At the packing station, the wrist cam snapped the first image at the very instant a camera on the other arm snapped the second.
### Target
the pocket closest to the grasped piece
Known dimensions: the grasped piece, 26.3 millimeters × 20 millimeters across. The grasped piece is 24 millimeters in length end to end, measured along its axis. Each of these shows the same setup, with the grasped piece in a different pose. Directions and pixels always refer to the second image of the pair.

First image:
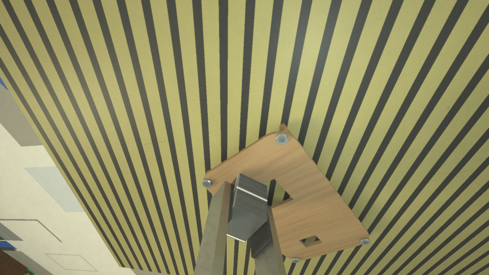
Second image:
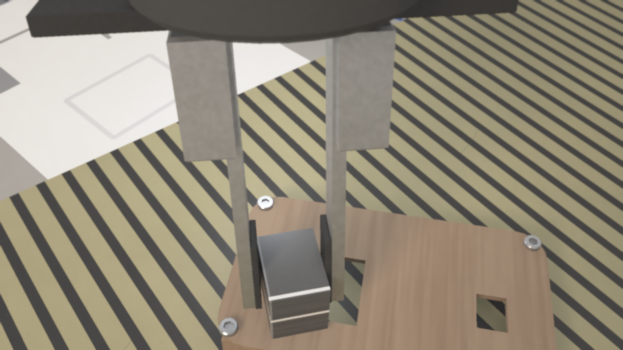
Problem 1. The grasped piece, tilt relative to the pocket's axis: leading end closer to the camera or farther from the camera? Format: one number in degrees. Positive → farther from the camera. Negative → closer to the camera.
0
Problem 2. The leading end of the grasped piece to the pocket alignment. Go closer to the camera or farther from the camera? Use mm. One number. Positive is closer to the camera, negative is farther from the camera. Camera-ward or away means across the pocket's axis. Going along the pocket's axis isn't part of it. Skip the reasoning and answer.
-7

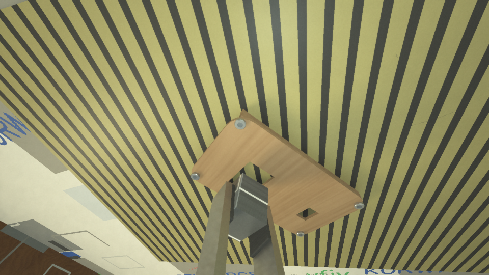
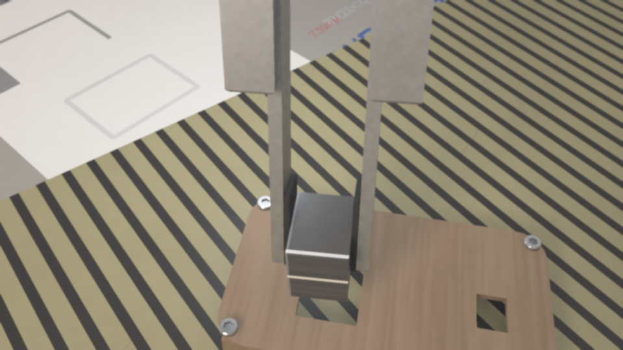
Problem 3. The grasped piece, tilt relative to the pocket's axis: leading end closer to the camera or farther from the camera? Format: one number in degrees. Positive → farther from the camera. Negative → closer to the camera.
0
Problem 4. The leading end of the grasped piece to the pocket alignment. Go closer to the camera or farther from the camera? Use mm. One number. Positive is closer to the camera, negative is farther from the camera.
0

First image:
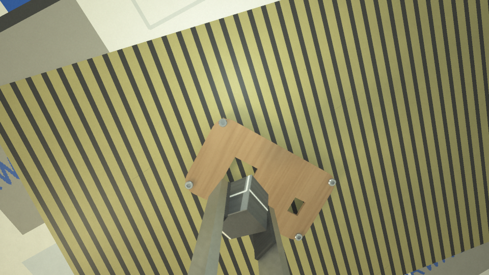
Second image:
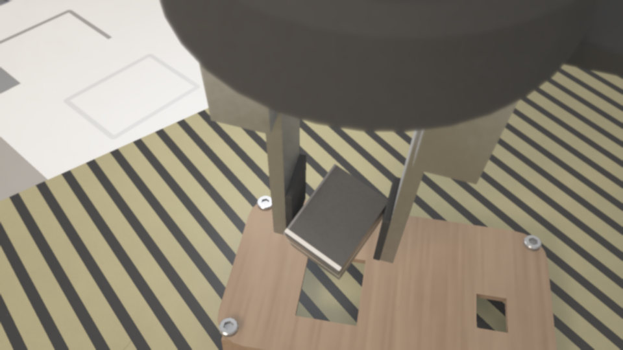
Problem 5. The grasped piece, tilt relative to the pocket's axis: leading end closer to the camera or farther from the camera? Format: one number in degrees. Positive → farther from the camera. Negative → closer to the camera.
28
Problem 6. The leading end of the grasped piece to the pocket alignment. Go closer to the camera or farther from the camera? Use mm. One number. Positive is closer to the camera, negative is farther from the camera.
3
